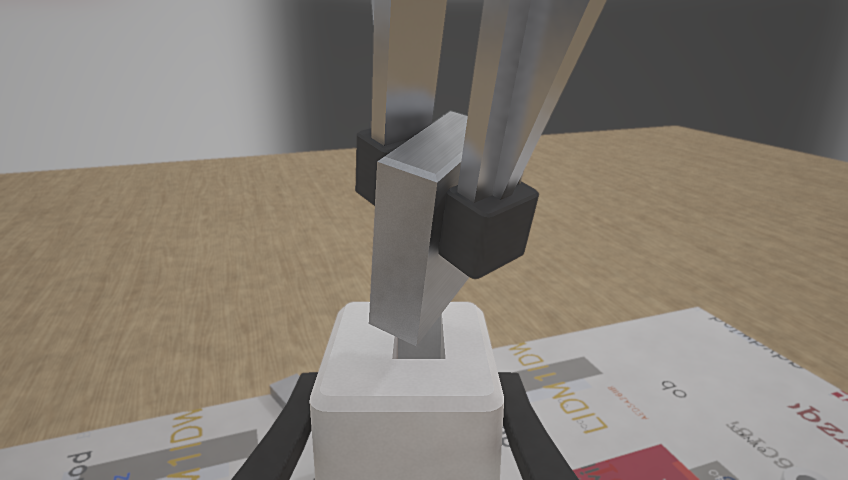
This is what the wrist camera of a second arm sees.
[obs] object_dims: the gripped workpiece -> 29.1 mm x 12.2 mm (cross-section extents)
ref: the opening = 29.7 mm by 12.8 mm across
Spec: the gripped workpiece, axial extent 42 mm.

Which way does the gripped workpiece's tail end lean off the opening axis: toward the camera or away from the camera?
Toward
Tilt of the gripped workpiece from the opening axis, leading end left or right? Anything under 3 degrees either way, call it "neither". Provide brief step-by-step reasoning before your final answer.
Leading end at (423, 300)
30 mm back along its center line: (436, 193)
If it were straight, that would be at (423, 177)
The difference has a component of 13.0 px right
At about 4.65 px/mm, that's 13.0 / 4.65 = 2.8 mm
Its tail end leans asin(2.8 / 30) = 5° that way, so its leading end points left
So: Left
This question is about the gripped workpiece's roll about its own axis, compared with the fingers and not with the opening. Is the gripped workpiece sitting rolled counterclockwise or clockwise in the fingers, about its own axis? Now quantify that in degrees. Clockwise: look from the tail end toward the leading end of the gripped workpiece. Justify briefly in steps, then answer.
Across its leading end, its midline runs from (404, 292) to (442, 309)
Square in the fingers, that would run from (409, 289) to (437, 312)
So it's rolled about 21° counterclockwise
So: 21 degrees counterclockwise
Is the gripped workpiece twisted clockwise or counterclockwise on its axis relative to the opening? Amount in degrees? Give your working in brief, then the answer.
Across its leading end, its midline runs from (404, 292) to (442, 309)
Matched to the opening, that would run from (401, 298) to (444, 302)
So it's rolled about 28° clockwise
So: 28 degrees clockwise
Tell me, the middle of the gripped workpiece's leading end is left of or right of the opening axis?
Right
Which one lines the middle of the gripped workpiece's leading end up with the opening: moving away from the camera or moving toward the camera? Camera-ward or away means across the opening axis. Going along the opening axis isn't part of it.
Away
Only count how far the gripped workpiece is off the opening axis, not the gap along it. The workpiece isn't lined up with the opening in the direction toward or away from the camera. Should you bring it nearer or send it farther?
Farther
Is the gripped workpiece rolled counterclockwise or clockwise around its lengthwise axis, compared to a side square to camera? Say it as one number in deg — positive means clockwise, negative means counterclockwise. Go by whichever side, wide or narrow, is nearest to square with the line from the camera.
23
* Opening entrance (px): (419, 329)
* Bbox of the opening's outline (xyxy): [392, 305, 445, 359]
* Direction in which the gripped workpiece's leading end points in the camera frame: [-0.09, 0.82, 0.57]
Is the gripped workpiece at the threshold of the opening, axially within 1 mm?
No
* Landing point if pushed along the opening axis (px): (423, 350)
